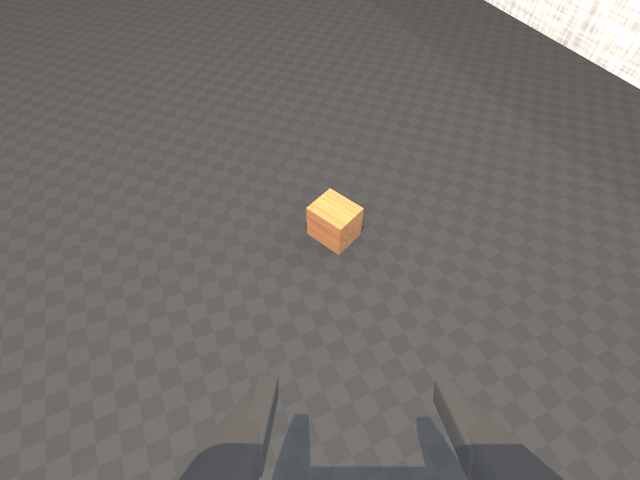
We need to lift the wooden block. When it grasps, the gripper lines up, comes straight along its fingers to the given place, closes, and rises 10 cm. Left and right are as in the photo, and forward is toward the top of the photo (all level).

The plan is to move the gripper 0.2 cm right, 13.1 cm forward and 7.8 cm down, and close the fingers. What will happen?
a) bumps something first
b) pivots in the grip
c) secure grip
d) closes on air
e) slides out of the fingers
c
